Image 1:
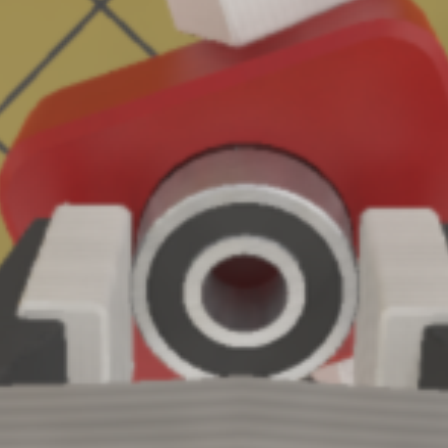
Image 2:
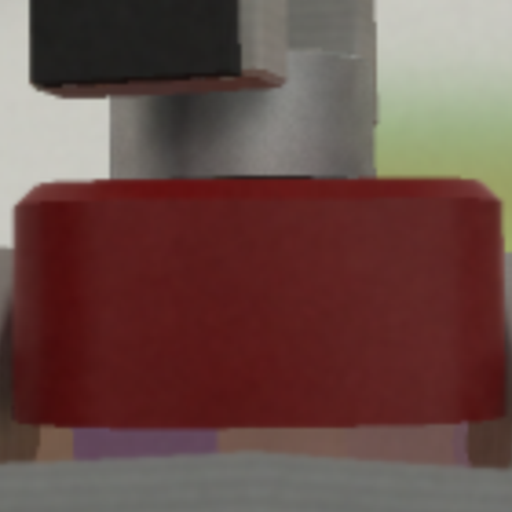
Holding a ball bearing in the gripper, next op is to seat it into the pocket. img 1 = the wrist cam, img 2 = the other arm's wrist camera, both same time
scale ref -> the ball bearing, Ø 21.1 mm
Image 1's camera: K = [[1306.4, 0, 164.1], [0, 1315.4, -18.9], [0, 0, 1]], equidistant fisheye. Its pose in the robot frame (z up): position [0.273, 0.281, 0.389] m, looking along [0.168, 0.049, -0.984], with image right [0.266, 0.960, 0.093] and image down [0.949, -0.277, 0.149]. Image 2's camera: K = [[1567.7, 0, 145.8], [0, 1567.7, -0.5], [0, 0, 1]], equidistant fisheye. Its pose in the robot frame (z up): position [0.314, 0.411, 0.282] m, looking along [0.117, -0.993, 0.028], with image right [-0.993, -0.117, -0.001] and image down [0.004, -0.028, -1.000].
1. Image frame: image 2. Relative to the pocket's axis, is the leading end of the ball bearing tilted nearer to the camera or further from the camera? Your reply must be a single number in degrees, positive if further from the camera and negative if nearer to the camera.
0.1
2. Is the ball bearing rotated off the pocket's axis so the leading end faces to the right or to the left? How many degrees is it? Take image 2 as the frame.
Right, 0.1°
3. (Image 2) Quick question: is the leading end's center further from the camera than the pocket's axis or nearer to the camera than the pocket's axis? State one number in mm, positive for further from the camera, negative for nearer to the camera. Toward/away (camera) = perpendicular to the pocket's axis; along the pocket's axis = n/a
0
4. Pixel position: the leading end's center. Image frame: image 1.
(245,251)
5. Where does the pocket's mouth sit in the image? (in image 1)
(245,245)
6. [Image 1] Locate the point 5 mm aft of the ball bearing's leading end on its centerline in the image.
(244,272)
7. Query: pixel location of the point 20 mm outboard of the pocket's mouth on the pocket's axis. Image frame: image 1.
(243,340)
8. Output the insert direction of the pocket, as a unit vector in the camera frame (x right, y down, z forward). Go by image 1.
[0.06, -0.21, 0.98]
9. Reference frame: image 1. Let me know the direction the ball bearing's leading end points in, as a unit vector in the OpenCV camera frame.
[0.06, -0.21, 0.98]
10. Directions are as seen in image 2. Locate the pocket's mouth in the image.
(243,203)
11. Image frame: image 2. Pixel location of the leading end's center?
(243,186)
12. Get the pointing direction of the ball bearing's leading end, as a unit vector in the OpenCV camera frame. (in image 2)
[0.00, 0.98, -0.20]
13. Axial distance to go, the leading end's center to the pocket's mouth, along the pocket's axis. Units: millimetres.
1 mm
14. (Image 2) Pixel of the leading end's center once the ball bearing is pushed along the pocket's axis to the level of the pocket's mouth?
(243,203)
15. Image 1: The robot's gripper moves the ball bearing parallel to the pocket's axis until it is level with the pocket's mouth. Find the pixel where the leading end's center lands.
(245,245)
